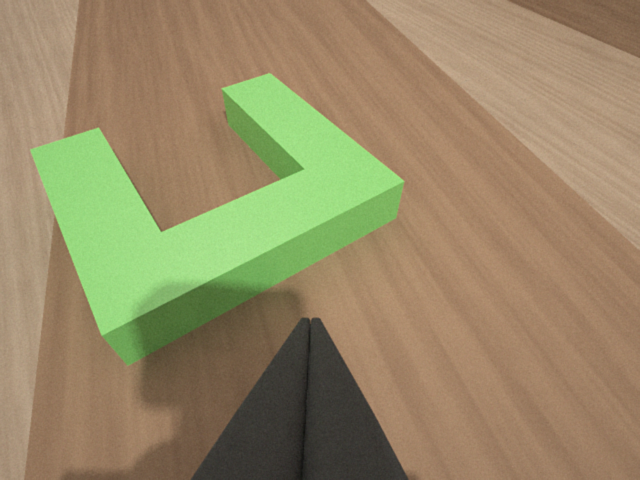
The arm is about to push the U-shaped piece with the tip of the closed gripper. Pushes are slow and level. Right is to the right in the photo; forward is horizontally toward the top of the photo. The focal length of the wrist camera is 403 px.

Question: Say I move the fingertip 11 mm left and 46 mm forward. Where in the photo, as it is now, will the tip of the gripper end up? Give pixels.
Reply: [285, 222]

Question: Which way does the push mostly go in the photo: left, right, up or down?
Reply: up

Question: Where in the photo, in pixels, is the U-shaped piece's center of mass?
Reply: [224, 195]

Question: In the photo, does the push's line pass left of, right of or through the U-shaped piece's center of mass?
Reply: Right of it

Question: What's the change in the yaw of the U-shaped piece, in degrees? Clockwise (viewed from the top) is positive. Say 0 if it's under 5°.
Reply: -8
